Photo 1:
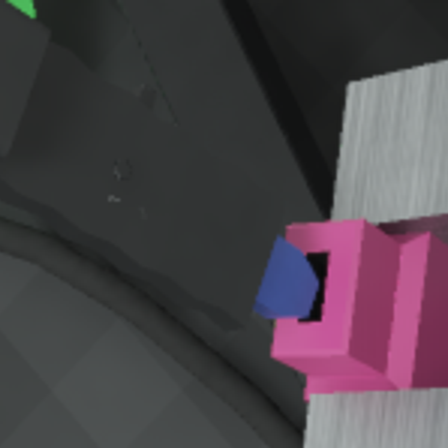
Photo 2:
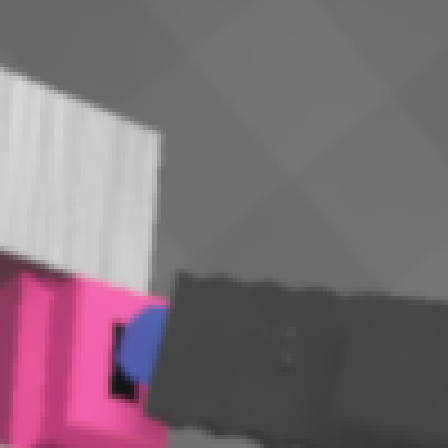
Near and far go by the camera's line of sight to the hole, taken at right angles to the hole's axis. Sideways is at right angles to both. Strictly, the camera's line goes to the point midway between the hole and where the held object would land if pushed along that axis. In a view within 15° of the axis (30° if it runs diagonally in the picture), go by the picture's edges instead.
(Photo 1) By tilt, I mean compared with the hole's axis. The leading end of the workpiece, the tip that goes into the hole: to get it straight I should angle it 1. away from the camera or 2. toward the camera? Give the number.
1

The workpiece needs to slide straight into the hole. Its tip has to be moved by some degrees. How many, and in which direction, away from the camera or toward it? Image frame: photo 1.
23 degrees, away from the camera.

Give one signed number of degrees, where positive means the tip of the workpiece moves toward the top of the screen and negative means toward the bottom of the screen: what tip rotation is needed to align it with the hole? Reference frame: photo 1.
2

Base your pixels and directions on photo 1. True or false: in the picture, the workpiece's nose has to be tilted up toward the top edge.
True

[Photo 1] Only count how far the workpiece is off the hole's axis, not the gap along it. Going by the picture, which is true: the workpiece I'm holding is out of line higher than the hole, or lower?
lower
